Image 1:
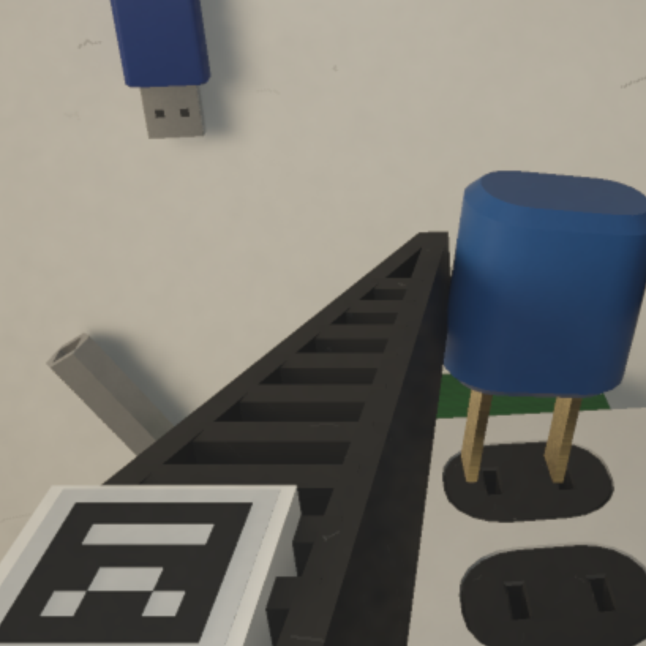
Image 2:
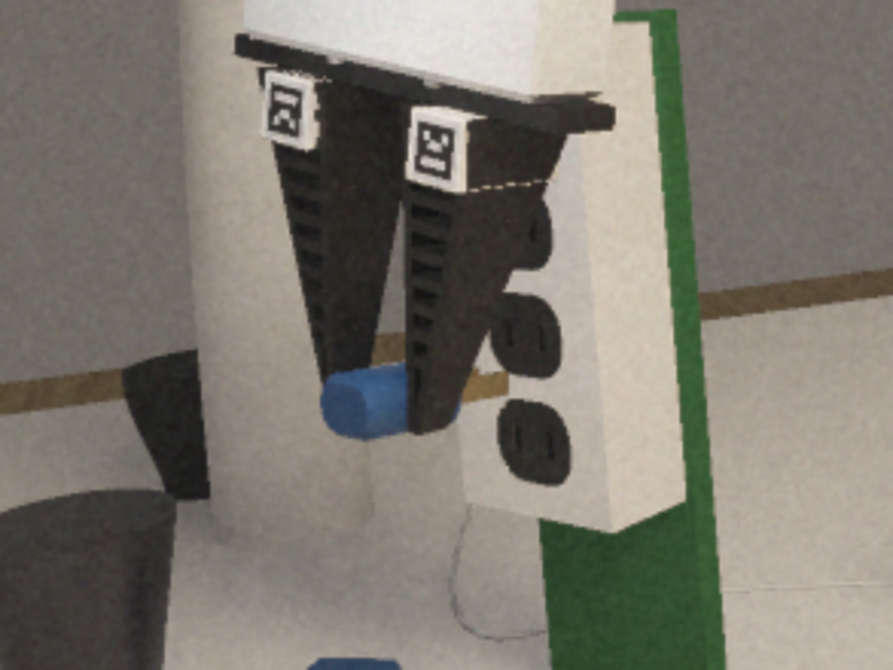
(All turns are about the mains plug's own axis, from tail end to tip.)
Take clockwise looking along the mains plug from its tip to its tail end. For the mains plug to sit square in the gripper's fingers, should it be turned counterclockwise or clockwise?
counterclockwise
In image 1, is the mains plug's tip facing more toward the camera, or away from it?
away
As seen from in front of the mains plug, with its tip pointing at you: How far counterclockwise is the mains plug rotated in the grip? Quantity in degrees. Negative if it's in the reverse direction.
-12
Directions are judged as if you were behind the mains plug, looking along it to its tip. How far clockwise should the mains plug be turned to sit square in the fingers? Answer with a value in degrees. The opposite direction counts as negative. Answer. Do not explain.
12
